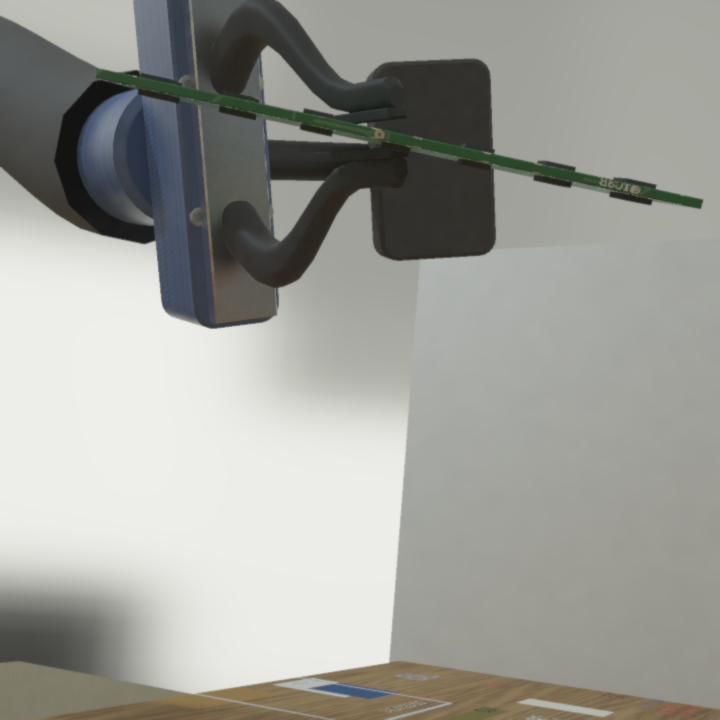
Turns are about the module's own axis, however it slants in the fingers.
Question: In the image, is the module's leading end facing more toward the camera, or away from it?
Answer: Toward
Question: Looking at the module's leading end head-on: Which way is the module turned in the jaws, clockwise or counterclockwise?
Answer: Clockwise
